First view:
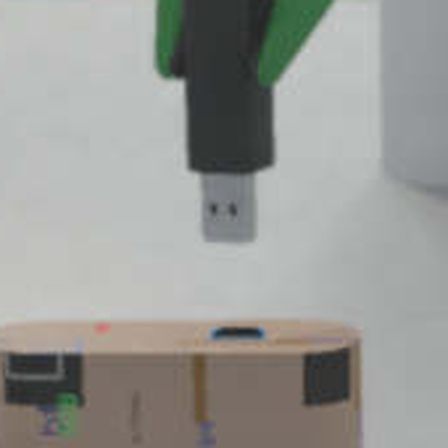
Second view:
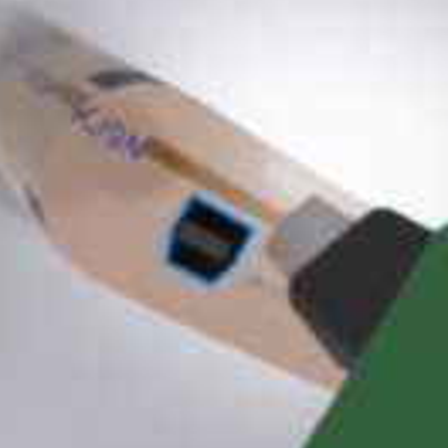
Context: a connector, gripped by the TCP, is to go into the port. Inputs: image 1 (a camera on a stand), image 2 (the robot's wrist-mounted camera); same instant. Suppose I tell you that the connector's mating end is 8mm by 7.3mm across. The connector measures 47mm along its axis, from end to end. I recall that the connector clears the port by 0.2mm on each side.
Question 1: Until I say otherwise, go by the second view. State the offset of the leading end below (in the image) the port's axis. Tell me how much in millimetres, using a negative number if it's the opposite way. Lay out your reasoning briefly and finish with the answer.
Leading end at [304, 245], port at [206, 242]
Gap along the axis ≈ 17.6 mm
Pushed straight in, it lands at [233, 200]
Its miss has a component of 38.6 px toward the top of the picture
Scale that way ≈ 8.6 px/mm
Offset = 38.6 / 8.6 = 4.5 mm
Final answer: -4.5
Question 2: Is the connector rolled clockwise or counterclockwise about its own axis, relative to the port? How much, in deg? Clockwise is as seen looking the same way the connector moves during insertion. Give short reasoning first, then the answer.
Across its leading end, its midline runs from [276, 269] to [332, 222]
Matched to the port, that would run from [286, 277] to [323, 213]
So it's rolled about 23° clockwise
Final answer: Clockwise, 23 degrees
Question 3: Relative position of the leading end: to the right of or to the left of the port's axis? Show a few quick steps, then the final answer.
Leading end at [304, 245], port at [206, 242]
Gap along the axis ≈ 17.6 mm
Pushed straight in, it lands at [233, 200]
Its miss has a component of 29.2 px right
Scale that way ≈ 8.46 px/mm
Offset = 29.2 / 8.46 = 3.5 mm
Final answer: Right
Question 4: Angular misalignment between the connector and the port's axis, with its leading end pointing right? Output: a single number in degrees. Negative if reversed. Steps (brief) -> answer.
Leading end at [304, 245]
10 mm back along its center line: [354, 280]
If it were straight, that would be at [355, 277]
The difference has a component of 1.6 px left
At about 10.15 px/mm, that's 1.6 / 10.15 = 0.2 mm
Its back end leans asin(0.2 / 10) = 1° that way, so its leading end points right
Final answer: 1
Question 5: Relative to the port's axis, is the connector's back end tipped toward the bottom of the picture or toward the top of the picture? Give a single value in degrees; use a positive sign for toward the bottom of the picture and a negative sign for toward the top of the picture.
2
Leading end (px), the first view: [233, 239]
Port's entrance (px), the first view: [238, 333]
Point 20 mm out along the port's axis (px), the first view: [235, 218]
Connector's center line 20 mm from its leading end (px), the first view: [230, 121]
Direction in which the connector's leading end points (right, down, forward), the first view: [0.04, 0.99, 0.10]
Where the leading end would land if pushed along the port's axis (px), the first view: [235, 341]
